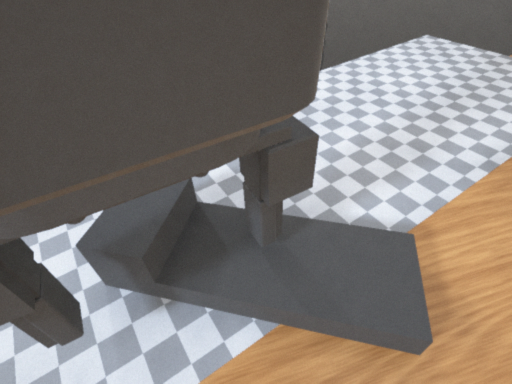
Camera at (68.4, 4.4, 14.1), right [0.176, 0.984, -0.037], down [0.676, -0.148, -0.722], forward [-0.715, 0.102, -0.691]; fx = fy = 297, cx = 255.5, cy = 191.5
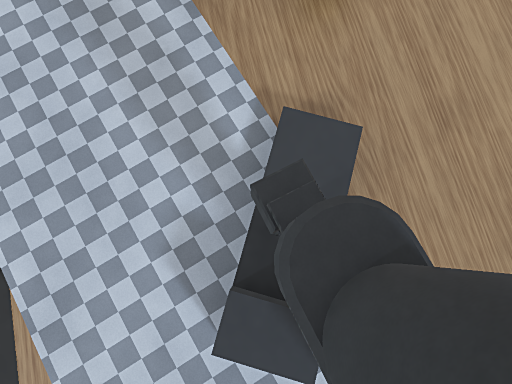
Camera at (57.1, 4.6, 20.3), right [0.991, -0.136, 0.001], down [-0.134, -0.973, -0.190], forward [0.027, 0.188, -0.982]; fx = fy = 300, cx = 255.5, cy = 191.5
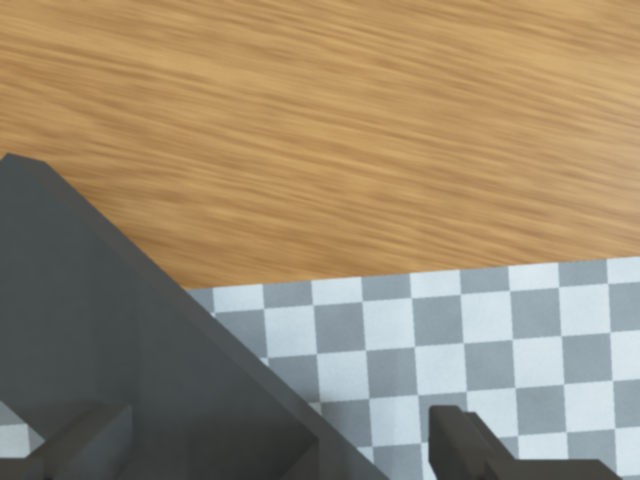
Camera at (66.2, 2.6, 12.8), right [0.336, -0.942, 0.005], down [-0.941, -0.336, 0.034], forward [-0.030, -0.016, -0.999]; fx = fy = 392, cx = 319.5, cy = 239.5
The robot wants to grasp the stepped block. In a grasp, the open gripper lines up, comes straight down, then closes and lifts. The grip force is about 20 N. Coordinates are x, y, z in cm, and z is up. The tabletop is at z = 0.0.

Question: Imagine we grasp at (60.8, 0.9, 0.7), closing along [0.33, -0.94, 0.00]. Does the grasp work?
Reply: No
